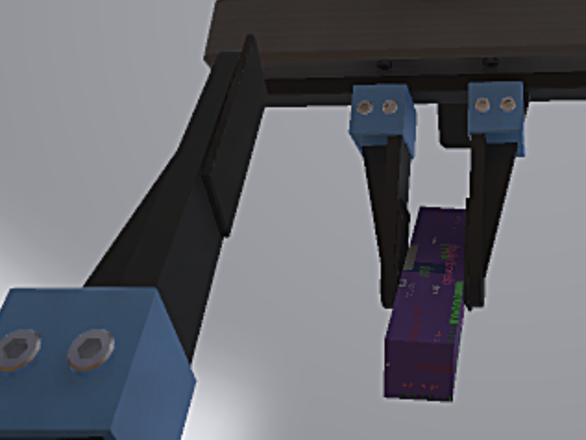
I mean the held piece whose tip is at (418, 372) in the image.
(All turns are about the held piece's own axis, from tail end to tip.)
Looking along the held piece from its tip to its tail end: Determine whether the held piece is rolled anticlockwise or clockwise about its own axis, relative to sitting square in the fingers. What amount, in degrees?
5° clockwise
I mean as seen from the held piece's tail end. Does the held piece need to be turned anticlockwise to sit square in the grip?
No
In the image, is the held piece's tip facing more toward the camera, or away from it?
Toward
